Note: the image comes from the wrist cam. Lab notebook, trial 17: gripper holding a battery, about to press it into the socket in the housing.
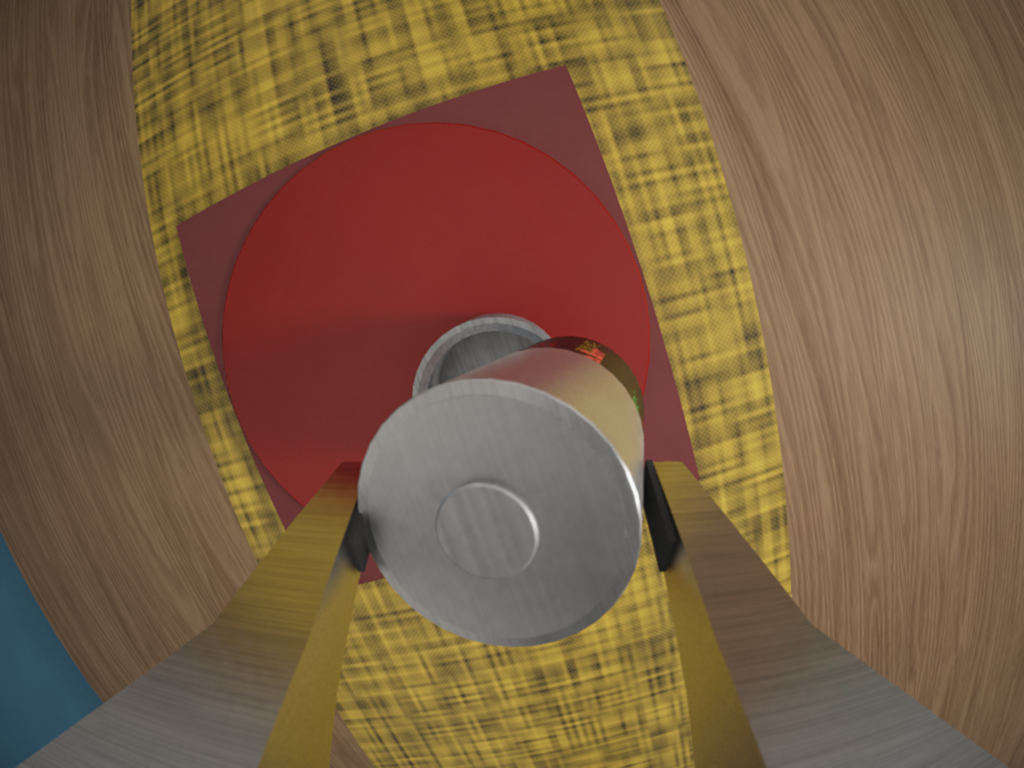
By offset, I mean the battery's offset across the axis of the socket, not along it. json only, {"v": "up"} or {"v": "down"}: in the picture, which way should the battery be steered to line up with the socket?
{"v": "down"}
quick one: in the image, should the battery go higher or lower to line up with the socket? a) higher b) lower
b
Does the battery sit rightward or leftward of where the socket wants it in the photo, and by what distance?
Rightward, 16.6 mm
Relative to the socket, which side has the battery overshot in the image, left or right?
Right
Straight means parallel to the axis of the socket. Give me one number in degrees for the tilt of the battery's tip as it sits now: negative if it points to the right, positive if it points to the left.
-14°
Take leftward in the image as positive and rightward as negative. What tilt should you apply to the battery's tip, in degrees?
14°
